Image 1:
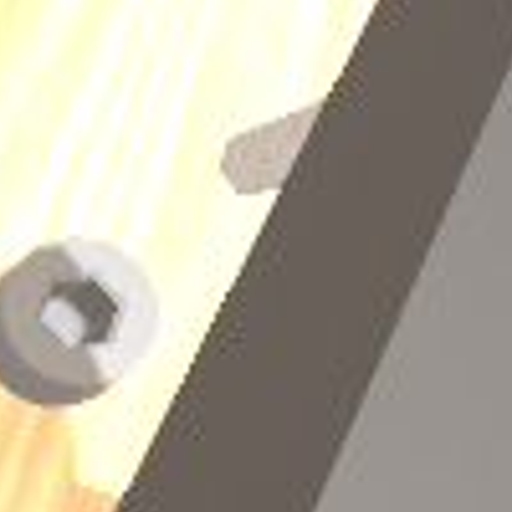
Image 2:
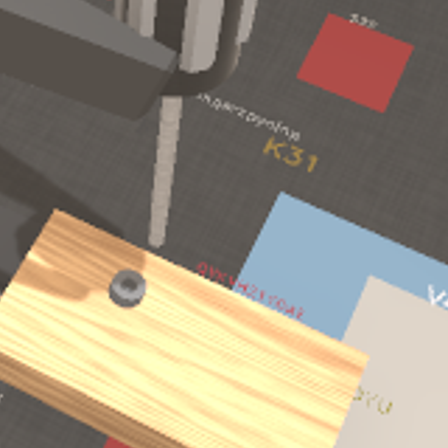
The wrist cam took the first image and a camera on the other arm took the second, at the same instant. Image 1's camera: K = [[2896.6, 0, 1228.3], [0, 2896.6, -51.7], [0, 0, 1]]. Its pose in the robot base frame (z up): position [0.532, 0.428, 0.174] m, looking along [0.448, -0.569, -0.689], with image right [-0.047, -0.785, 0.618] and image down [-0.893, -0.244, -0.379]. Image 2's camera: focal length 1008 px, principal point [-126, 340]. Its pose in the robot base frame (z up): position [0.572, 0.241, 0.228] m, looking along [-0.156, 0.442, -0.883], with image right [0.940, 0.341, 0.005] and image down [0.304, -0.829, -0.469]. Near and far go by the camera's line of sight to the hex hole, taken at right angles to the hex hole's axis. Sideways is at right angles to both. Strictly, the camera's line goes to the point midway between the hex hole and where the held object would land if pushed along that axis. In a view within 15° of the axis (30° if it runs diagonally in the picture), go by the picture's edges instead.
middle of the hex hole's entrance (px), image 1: [82, 310]
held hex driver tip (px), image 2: [156, 241]
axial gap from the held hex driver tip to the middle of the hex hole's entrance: 21 mm
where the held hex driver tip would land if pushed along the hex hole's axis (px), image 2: [134, 289]
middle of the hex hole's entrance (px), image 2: [129, 284]

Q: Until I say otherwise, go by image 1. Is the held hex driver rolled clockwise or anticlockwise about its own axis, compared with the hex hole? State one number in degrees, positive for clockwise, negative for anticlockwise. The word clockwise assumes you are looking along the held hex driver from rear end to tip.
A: 0
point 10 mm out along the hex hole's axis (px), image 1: [147, 254]
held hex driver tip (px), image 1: [249, 165]

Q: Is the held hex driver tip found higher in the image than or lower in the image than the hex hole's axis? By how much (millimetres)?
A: higher, 2 mm

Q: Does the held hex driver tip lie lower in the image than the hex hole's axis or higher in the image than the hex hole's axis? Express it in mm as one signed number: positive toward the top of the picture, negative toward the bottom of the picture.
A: +2
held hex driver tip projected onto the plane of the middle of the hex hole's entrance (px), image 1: [104, 288]
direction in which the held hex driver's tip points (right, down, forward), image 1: [-0.64, 0.21, 0.74]

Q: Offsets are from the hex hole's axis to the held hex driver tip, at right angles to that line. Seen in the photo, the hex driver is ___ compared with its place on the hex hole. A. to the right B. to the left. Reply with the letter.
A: A

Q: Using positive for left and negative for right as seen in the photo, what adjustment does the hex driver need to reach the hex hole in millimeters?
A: +1 mm
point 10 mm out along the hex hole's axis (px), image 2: [139, 262]
